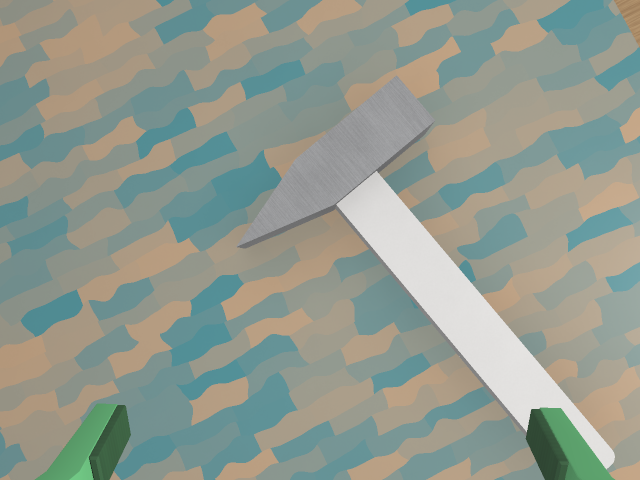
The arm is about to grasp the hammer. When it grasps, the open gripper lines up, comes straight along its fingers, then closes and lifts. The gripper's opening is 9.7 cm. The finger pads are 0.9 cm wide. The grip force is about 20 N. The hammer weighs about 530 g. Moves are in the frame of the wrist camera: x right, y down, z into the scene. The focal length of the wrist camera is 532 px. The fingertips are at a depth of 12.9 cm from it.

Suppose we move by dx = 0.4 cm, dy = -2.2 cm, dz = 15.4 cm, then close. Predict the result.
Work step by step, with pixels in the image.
Open fingertips: (239, 281) and (421, 282)
Their height above the table: -1.8 cm
Way in: a finger hits the hammer at (444, 334).
Answer: A finger hits the hammer on the way in.
